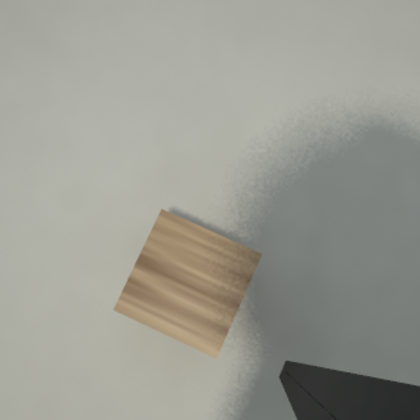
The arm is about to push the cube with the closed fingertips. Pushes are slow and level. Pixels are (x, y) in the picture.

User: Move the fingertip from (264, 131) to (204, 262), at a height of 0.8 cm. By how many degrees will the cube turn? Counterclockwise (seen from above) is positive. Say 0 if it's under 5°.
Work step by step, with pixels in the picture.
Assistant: In the picture, it goes mostly down.
The center of mass is at (190, 283).
The push's line passes through the center of mass.
Pushing down, through the center of mass, slides it with almost no turn.
Answer: 0
